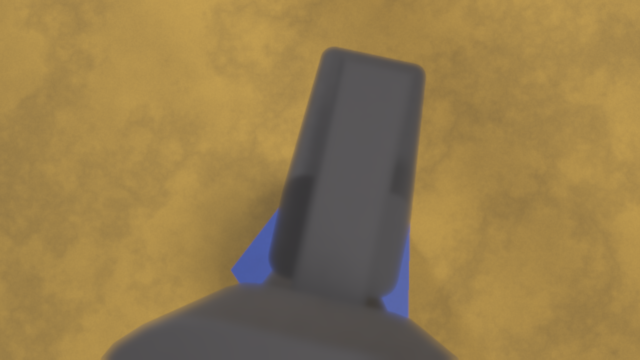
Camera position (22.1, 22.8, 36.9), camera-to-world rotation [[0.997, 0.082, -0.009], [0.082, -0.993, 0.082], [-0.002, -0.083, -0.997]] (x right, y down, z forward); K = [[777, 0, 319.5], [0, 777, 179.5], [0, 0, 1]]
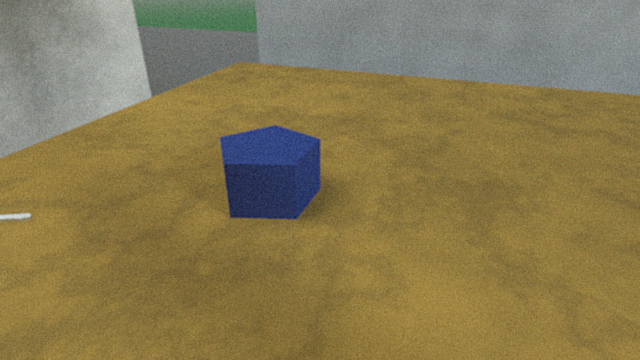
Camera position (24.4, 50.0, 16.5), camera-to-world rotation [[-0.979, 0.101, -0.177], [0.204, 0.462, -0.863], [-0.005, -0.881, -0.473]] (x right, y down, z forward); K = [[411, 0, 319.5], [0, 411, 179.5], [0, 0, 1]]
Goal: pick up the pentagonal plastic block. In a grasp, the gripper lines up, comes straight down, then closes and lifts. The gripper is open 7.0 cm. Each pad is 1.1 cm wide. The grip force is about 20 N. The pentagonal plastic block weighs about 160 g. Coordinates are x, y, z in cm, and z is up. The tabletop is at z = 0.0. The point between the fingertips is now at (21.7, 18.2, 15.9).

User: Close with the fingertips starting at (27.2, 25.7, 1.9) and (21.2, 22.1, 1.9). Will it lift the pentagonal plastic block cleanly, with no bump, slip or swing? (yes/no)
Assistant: no
